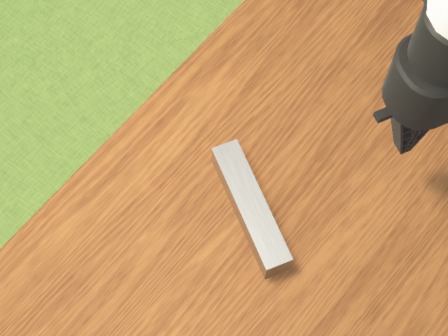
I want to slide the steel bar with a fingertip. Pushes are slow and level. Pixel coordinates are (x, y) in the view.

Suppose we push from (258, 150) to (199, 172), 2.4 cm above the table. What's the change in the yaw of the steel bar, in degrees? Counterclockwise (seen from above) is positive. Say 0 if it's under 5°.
35
